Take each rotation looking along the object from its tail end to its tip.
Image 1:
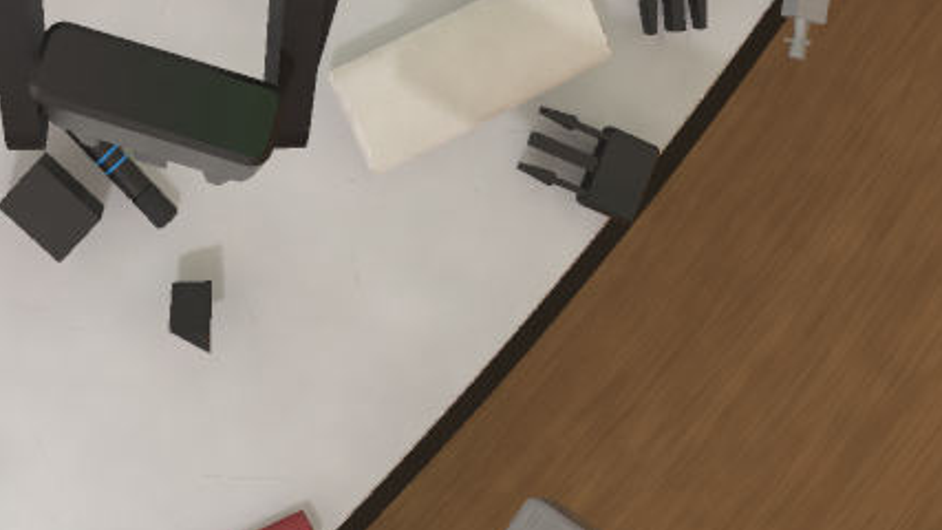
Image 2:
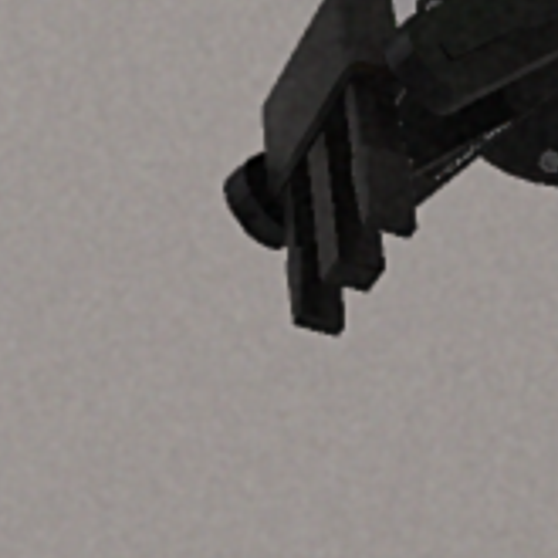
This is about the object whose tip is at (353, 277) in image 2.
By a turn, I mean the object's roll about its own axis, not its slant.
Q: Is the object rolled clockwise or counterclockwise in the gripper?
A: clockwise
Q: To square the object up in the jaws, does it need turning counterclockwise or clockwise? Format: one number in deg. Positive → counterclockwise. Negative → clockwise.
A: +18
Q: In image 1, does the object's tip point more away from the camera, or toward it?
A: away
